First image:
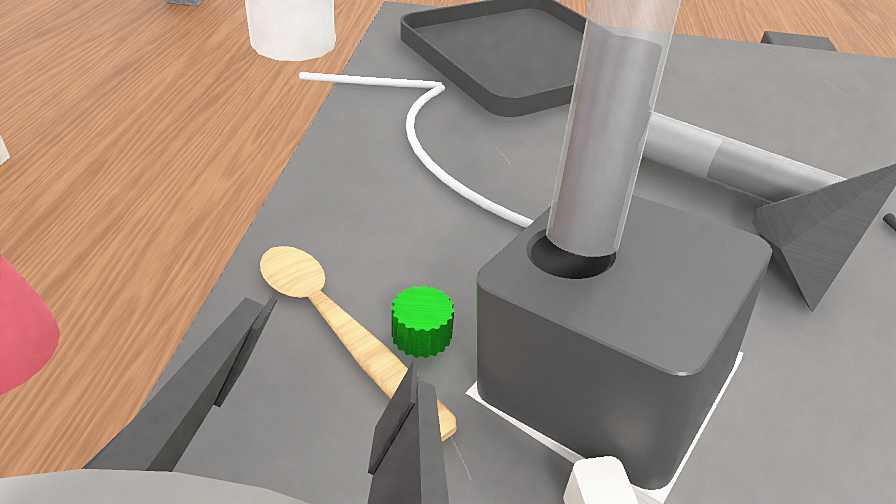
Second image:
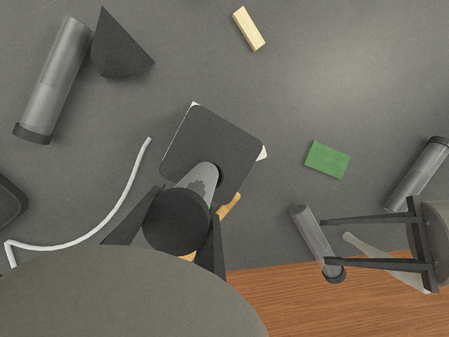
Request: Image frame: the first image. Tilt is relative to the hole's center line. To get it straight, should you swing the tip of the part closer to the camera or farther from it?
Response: farther
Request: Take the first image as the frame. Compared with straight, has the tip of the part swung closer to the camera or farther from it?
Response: closer
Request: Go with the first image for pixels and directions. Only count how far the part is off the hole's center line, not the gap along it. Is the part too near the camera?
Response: No
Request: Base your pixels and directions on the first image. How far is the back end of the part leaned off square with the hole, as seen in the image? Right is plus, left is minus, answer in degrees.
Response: 5°
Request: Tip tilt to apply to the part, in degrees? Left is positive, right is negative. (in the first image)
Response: -5°
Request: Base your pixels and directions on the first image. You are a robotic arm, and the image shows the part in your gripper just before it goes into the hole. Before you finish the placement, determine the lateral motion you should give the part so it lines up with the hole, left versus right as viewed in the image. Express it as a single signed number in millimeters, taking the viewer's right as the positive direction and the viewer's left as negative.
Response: -4 mm
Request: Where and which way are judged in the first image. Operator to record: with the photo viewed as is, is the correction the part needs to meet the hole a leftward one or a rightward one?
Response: Leftward
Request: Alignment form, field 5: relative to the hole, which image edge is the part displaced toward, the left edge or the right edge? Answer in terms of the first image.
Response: Right edge
